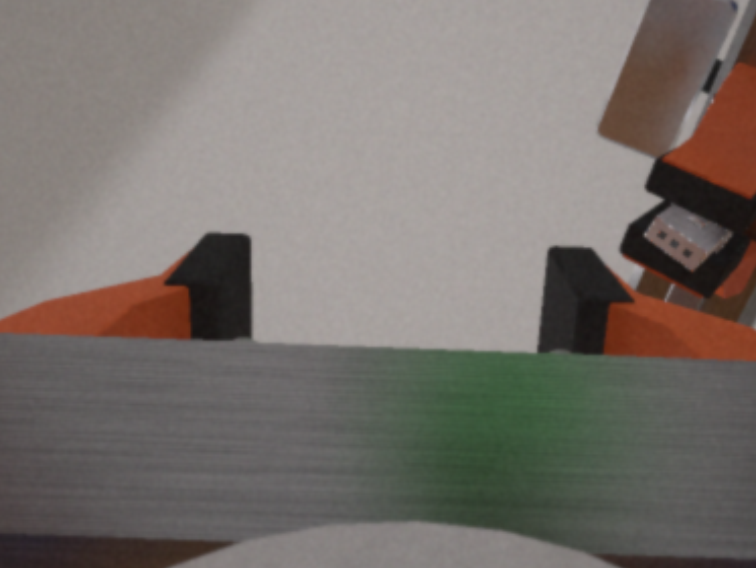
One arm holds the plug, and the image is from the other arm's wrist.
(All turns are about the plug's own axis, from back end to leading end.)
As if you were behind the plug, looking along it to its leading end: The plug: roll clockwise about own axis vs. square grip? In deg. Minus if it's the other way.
-10
